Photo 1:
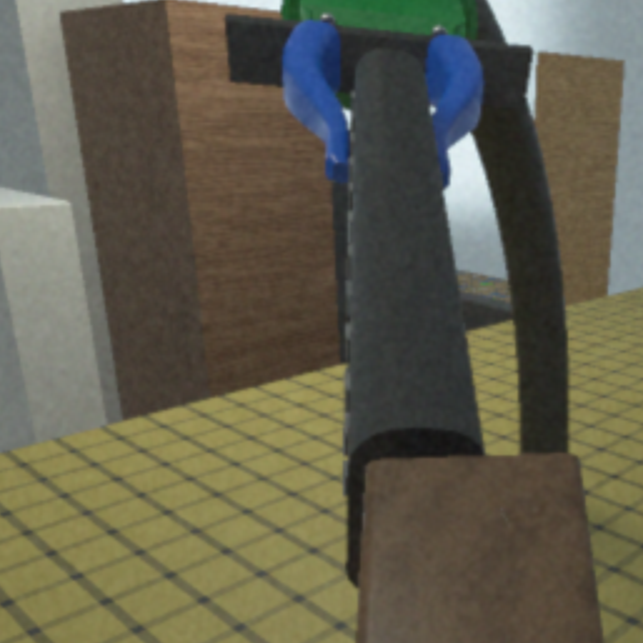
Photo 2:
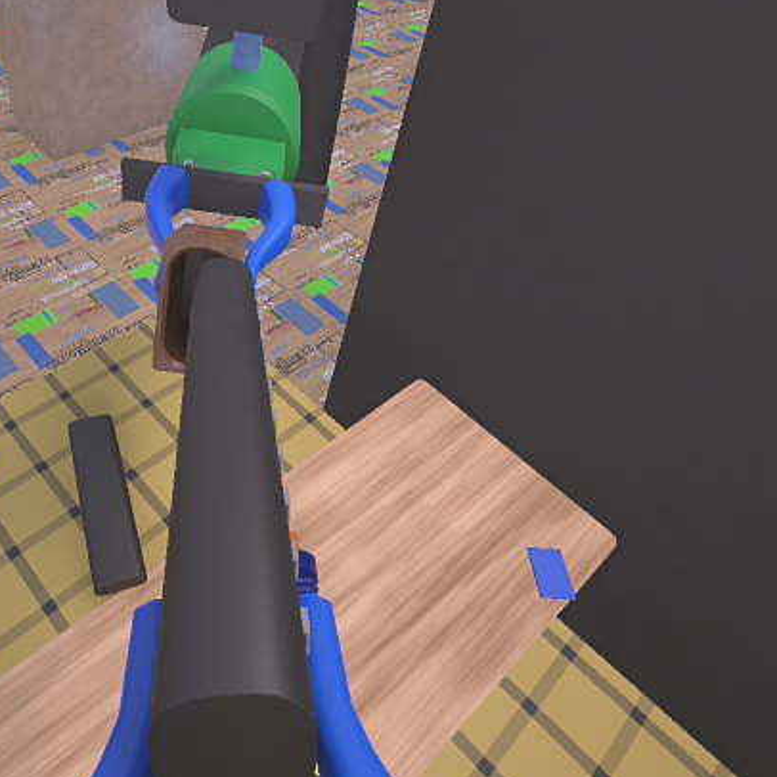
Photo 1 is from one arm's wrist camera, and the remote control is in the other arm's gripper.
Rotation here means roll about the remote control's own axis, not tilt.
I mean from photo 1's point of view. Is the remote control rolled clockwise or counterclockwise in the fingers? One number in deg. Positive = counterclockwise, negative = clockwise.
0.0
